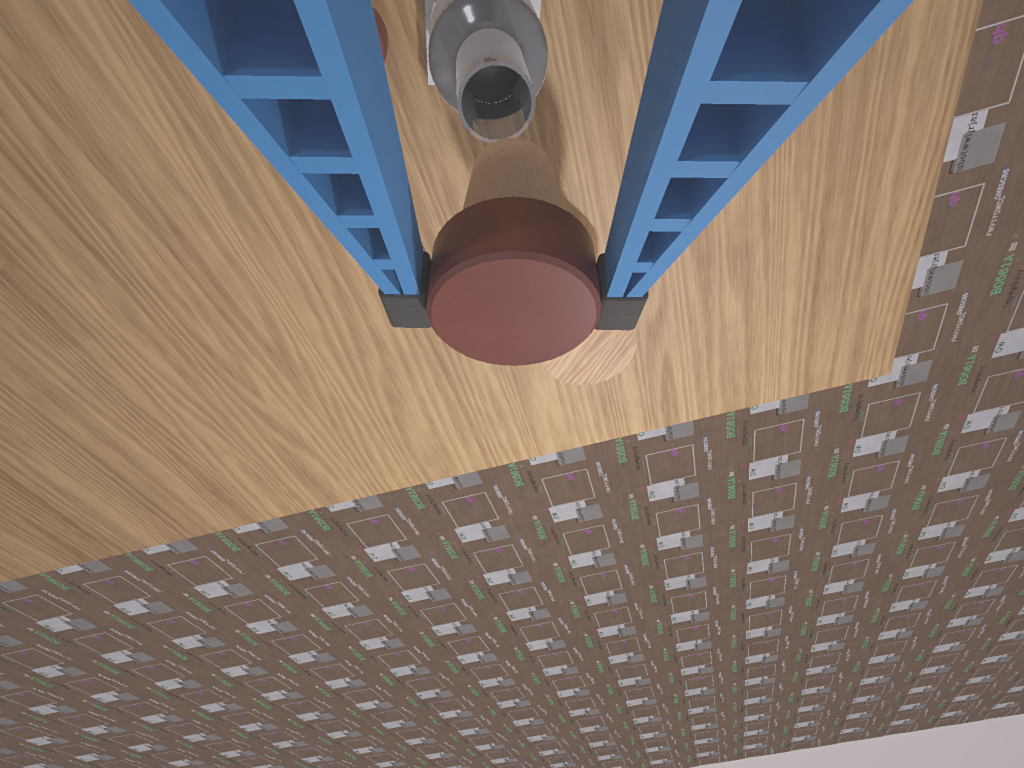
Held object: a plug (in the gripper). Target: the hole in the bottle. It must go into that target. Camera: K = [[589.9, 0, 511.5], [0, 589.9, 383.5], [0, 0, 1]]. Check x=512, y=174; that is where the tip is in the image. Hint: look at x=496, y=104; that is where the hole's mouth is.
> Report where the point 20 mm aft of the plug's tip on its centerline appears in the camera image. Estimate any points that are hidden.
x=513, y=229
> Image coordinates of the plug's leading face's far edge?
x=519, y=205
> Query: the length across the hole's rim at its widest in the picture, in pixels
74
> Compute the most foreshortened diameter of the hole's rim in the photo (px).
70
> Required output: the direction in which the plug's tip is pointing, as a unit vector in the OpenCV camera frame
[0.00, -0.84, 0.55]
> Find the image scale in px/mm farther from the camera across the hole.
2.8
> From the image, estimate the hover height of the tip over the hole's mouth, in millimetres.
87.3
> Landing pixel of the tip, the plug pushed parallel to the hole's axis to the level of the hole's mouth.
x=493, y=69
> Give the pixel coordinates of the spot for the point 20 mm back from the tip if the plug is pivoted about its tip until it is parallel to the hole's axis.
x=520, y=212
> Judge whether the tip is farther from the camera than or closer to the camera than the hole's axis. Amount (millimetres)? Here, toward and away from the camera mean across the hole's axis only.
11.6 mm closer
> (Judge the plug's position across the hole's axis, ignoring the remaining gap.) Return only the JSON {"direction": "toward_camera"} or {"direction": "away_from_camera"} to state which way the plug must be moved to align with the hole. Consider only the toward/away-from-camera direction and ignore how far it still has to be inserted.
{"direction": "away_from_camera"}
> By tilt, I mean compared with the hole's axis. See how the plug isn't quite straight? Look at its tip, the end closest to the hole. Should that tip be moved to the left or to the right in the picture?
Left
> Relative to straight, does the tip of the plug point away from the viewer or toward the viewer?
toward
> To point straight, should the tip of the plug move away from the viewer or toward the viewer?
away
